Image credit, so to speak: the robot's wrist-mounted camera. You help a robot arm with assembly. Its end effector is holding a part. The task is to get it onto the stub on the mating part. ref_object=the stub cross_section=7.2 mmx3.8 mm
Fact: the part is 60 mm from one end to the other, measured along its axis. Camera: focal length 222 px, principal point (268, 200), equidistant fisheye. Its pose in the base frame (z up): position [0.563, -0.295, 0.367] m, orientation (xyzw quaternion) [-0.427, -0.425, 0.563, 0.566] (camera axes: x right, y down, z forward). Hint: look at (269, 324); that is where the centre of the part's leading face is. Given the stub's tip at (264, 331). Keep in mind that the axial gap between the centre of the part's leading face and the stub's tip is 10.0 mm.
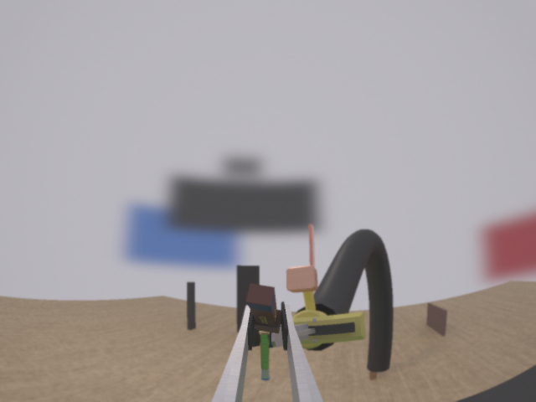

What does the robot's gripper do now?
Tilt the part's tail end 4 degrees right and 22 degrees away from the camera, pivoting on its leading end. Twist it 11 degrees counterclockwise, as seen from its tail end. Move the part 3.2 mm left. Then guide it straight on.

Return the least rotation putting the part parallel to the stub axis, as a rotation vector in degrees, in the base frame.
[-3, -22, 3]

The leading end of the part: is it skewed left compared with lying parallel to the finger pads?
no

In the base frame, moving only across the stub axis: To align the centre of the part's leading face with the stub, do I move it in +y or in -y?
-y

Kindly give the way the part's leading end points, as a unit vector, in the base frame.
[-0.89, 0.07, -0.46]

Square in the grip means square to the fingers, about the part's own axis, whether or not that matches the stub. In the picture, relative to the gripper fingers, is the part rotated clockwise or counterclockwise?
It's rotated clockwise.

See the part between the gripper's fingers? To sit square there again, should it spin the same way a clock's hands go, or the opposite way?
It should spin the opposite way to a clock's hands, by 11°.

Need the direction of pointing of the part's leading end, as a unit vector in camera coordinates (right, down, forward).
[0.06, 0.68, 0.73]

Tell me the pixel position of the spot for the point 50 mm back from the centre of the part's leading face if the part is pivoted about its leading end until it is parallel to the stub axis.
(270, 267)

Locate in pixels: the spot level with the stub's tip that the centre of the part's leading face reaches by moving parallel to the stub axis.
(269, 332)
